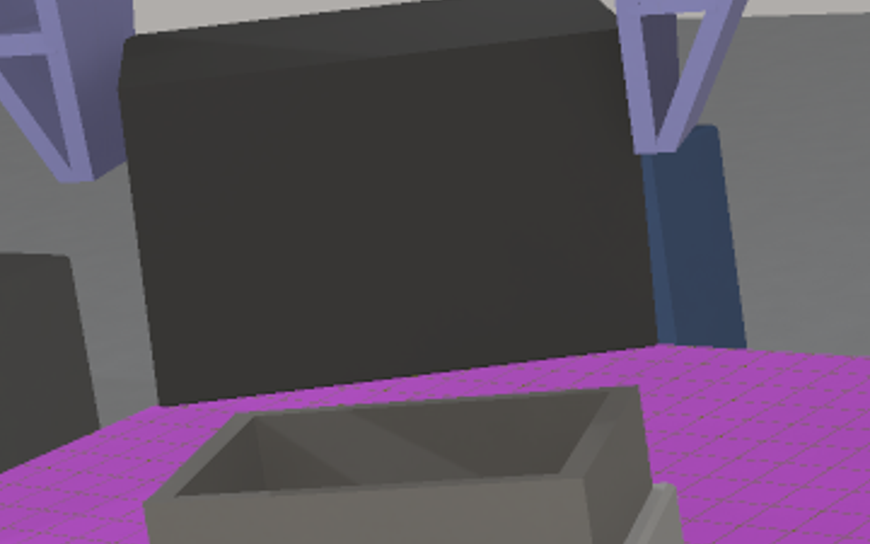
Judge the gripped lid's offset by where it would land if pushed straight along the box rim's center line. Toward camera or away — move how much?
4.5 mm toward the camera.

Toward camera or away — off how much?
4.5 mm away from the camera.

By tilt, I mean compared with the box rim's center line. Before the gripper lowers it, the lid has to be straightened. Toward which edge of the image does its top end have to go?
Left

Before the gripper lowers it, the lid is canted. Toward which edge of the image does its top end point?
Right

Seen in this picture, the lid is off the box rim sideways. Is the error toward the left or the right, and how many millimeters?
Toward the right, 1.6 mm
